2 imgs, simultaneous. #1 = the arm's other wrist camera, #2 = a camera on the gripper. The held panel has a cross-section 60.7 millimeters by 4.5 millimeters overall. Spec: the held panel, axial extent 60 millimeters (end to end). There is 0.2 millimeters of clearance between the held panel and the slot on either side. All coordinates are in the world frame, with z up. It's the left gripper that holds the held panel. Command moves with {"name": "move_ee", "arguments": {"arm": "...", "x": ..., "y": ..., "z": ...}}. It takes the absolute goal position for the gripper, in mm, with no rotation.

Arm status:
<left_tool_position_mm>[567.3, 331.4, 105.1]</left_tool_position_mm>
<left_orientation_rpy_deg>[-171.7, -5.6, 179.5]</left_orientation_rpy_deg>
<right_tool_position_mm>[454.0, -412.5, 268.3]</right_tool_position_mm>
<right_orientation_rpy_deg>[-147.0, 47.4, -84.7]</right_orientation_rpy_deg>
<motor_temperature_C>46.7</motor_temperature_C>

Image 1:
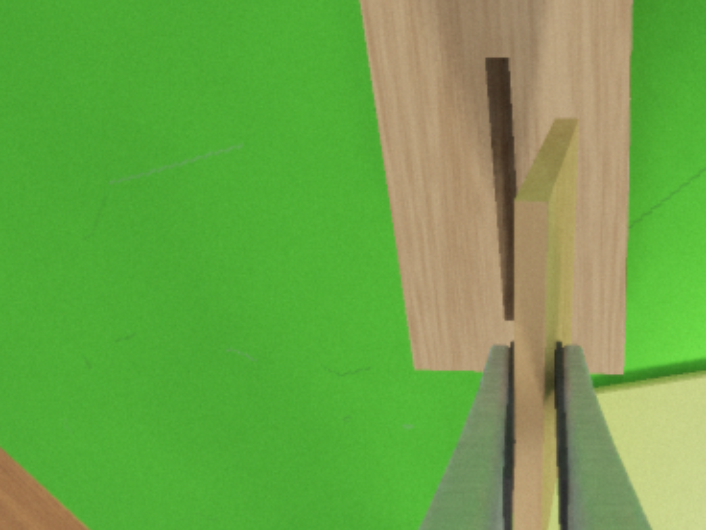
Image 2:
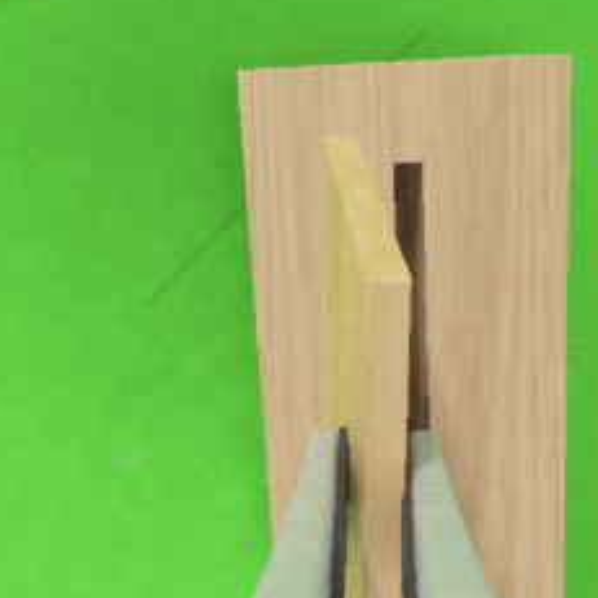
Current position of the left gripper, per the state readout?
[567.3, 331.4, 105.1]
